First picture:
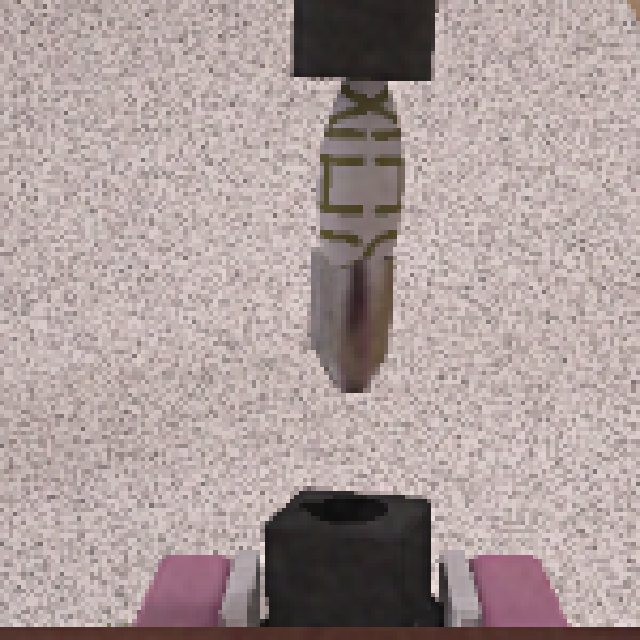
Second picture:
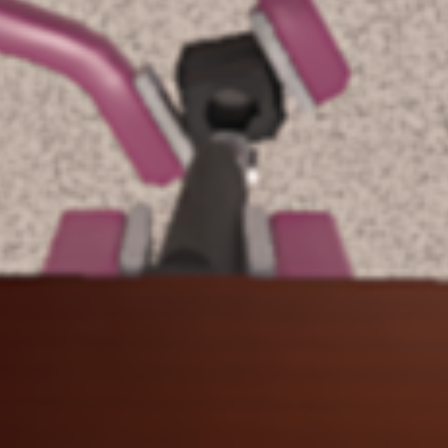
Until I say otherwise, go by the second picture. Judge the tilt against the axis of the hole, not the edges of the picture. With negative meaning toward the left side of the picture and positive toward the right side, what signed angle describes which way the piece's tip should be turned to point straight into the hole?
-3°
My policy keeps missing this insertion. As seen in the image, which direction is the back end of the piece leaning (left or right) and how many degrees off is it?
Left, 3 degrees
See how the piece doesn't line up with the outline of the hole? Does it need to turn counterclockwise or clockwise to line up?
counterclockwise
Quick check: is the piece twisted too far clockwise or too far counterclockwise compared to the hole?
clockwise
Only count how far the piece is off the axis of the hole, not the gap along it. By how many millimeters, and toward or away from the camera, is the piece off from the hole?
2 mm away from the camera.
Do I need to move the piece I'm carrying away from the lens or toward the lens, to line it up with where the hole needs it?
I need to move it toward the lens.
